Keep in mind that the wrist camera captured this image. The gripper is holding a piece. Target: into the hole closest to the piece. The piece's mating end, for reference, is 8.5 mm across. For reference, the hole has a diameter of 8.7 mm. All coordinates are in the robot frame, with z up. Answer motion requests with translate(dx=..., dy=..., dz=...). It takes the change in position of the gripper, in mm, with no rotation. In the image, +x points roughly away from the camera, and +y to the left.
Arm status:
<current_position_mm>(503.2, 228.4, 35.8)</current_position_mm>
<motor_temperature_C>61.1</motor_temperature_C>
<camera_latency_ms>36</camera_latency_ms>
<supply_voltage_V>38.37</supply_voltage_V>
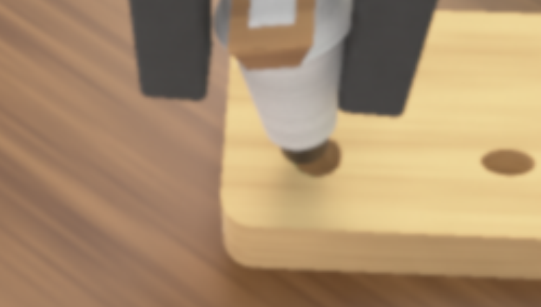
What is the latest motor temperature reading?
61.1 C
